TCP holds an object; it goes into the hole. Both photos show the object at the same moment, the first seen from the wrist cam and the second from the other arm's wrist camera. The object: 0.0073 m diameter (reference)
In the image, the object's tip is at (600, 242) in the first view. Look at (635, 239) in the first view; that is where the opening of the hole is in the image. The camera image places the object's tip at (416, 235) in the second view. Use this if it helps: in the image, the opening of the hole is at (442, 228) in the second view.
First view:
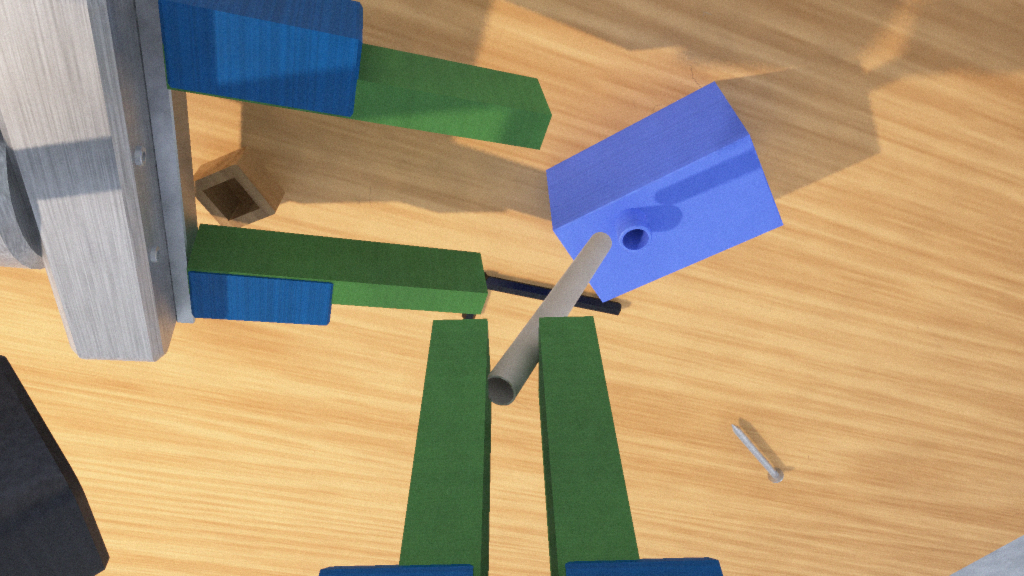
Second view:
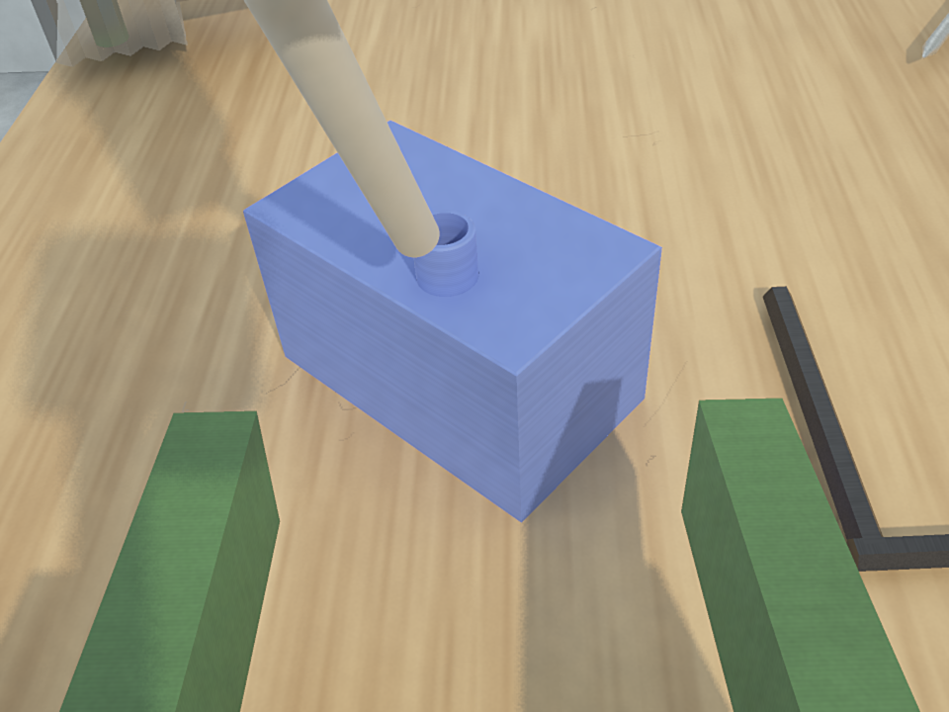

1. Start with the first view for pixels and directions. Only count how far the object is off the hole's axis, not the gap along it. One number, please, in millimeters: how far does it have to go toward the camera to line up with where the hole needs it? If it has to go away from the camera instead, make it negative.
-11.2 mm
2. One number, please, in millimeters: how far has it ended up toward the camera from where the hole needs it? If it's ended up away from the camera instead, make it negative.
+11.2 mm
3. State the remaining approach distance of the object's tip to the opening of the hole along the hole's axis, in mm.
11.1 mm
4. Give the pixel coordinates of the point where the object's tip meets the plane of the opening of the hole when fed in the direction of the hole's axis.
(596, 222)
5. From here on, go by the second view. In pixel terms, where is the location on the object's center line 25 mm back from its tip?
(371, 154)
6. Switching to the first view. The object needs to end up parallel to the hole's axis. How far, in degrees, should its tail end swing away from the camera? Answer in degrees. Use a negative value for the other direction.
+21
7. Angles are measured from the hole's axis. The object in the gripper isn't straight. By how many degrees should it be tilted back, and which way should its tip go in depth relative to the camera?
21°, tip toward the camera
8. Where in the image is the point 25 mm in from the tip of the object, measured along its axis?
(580, 272)
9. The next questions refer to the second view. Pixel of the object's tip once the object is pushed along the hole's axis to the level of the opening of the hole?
(423, 289)
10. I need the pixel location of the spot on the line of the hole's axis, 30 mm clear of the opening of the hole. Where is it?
(427, 73)
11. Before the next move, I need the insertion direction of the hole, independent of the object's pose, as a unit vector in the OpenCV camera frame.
[0.05, 0.69, 0.72]
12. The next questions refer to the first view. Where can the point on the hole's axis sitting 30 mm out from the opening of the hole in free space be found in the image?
(651, 297)
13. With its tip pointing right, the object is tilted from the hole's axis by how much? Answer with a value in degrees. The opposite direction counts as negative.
+17
